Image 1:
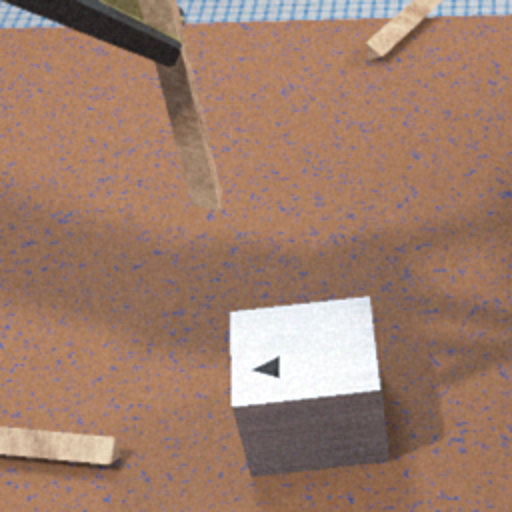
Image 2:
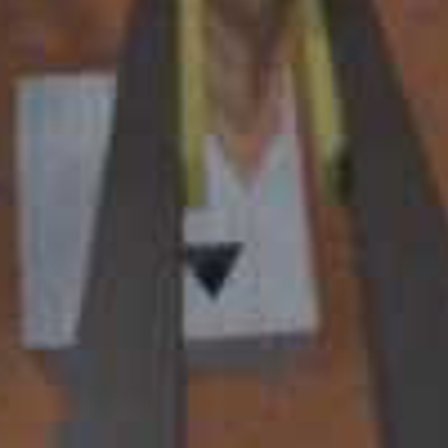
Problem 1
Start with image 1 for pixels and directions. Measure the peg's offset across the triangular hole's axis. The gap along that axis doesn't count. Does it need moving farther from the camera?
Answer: Yes.

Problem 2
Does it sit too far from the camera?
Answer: No.

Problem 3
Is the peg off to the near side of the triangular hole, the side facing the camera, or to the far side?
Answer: near

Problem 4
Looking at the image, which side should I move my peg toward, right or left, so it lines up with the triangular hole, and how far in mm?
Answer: Right, 6.7 mm
